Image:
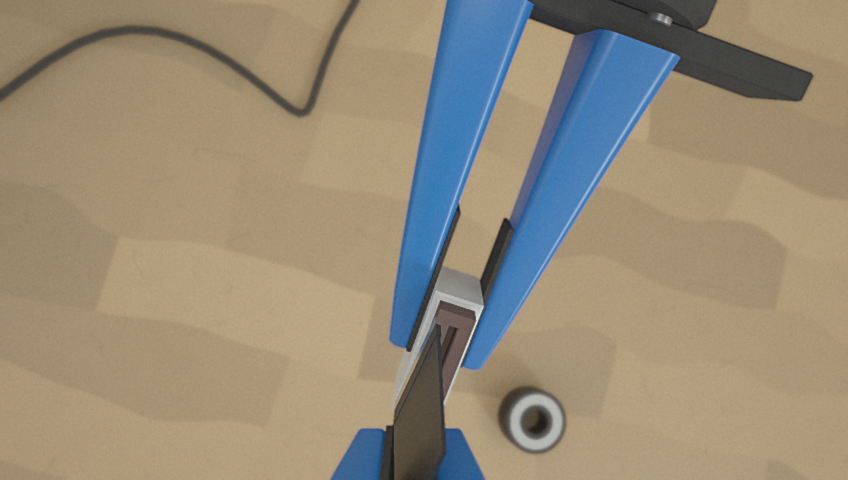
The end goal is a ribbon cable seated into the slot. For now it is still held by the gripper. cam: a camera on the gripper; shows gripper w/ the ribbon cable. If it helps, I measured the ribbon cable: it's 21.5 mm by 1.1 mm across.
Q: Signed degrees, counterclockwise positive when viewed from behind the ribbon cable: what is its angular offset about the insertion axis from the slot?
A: -5
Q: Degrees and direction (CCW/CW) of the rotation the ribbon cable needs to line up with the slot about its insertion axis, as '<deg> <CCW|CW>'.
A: 5 CCW
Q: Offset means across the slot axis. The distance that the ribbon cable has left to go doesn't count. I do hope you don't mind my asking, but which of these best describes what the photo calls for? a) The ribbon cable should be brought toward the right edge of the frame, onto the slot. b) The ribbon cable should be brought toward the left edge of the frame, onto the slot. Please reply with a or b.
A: a
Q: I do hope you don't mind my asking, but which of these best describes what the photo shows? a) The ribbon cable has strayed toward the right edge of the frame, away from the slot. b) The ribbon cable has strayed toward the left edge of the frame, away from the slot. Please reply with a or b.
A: b
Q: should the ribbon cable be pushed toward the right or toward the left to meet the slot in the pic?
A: toward the right
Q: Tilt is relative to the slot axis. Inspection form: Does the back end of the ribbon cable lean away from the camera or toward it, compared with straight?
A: The back end leans 3° toward the camera.
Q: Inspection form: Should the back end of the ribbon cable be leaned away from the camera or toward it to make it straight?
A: The back end should be leaned 3° away from the camera.
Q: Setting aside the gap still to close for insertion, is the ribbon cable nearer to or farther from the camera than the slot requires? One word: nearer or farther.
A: nearer
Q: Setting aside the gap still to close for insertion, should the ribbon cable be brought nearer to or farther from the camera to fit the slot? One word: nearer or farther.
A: farther
